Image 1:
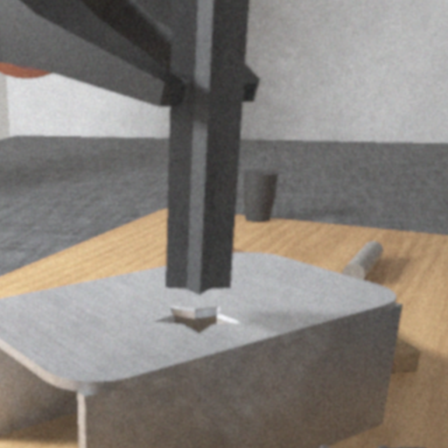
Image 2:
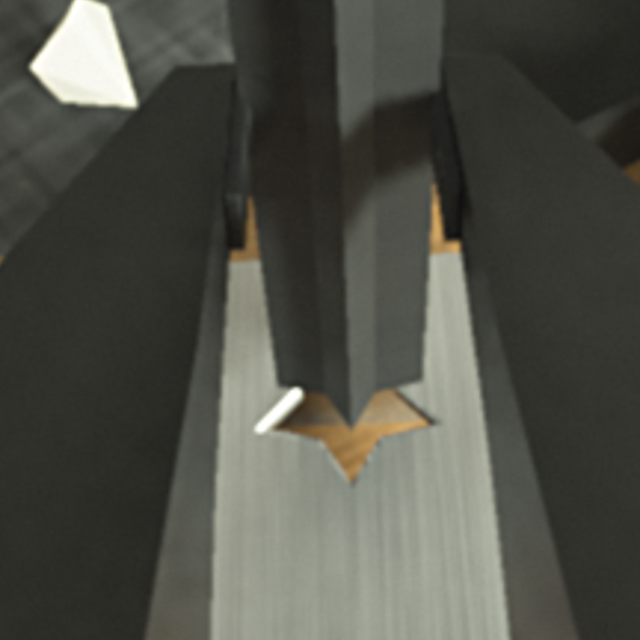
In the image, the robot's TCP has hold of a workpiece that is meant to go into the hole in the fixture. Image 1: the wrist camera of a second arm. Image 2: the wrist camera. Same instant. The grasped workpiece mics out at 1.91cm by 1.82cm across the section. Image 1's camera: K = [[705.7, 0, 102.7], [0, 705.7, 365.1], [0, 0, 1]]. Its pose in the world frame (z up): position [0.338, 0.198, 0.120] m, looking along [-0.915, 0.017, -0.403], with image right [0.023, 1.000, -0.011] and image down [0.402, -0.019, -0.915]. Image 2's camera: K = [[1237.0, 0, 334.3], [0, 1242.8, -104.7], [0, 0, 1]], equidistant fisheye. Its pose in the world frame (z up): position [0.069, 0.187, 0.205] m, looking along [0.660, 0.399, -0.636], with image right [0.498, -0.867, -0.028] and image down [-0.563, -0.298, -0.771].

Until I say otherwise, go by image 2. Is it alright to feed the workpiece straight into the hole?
Yes. It's lined up and straight, so guide it straight in.
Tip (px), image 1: (197, 284)
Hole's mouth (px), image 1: (196, 317)
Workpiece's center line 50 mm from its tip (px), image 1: (205, 105)
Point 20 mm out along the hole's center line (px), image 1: (199, 252)
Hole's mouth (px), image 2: (348, 400)
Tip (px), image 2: (349, 364)
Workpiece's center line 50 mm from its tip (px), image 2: (340, 126)
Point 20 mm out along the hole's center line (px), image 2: (345, 329)
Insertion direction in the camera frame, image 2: [0.03, 0.77, 0.64]
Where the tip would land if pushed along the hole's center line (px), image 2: (350, 399)
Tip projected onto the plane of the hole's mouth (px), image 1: (195, 317)
